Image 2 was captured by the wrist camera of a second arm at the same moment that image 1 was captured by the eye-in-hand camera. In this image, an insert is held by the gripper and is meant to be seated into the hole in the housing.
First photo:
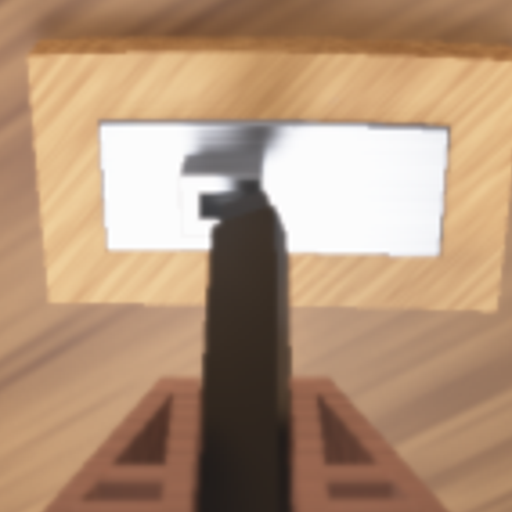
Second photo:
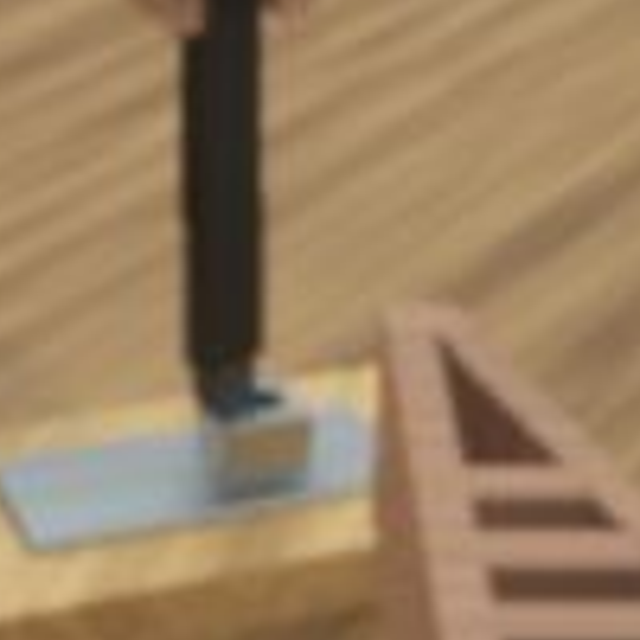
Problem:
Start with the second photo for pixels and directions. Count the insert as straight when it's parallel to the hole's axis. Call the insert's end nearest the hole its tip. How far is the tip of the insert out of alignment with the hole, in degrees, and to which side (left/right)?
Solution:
3 degrees, right

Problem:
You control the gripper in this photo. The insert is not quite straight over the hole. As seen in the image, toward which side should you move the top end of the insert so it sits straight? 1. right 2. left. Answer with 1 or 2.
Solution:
1

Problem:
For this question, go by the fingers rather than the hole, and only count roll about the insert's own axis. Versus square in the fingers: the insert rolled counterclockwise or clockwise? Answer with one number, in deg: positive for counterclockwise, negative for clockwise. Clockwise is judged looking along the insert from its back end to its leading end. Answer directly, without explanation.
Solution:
21

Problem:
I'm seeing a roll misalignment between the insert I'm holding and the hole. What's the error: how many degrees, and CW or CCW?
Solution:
21° CCW

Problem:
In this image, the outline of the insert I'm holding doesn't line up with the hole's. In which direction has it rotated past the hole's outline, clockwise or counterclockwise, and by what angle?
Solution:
Counterclockwise, 21°.

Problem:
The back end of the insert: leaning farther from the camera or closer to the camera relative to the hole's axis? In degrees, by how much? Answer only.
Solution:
farther, 2°

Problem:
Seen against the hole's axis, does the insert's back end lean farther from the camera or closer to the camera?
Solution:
farther

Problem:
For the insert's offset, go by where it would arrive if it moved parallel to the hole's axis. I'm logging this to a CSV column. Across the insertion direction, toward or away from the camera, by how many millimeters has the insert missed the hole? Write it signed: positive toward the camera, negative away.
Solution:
2

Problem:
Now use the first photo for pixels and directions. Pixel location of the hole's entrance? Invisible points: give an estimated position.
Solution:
(221, 206)

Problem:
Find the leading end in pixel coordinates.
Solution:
(249, 208)

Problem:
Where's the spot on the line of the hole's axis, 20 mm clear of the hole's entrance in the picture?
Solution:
(212, 266)

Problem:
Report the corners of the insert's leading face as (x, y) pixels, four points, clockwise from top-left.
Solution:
(221, 203), (266, 188), (277, 213), (233, 228)

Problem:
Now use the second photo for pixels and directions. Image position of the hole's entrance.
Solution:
(255, 401)

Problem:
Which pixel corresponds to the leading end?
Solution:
(225, 404)

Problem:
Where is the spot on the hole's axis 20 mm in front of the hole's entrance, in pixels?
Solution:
(261, 263)

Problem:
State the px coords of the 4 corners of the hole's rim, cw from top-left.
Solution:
(222, 397), (274, 388), (288, 406), (236, 415)

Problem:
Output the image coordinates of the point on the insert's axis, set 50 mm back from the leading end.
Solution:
(219, 31)

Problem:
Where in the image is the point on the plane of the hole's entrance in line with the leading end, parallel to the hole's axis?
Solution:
(225, 406)

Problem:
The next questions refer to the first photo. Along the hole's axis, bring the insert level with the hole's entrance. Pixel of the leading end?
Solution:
(249, 207)

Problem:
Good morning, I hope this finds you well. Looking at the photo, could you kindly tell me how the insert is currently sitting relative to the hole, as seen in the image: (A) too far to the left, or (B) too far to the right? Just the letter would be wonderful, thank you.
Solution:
B

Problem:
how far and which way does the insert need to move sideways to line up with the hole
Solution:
4 mm left

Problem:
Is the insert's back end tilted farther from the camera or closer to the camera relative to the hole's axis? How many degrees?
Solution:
farther, 3°

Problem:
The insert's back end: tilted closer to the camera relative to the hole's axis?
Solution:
no
